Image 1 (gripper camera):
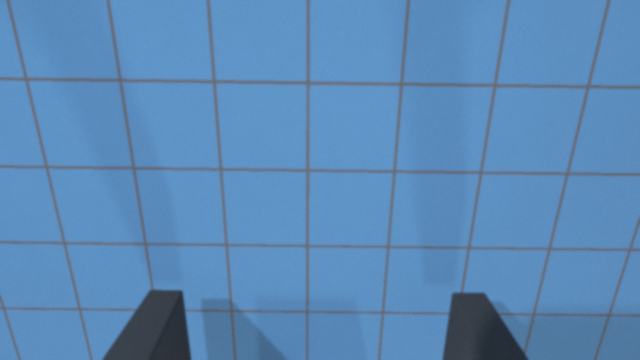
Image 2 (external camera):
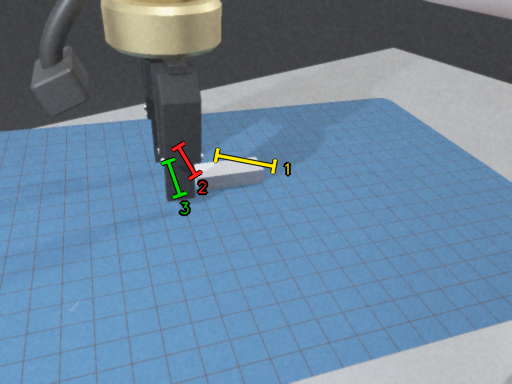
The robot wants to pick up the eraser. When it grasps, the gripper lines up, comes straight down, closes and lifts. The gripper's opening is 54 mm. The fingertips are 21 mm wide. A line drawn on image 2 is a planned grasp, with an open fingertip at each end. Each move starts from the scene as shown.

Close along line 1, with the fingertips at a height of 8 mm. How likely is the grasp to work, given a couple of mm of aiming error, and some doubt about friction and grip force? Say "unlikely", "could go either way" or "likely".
unlikely

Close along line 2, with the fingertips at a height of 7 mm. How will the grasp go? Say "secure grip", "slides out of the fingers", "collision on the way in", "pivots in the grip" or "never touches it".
collision on the way in
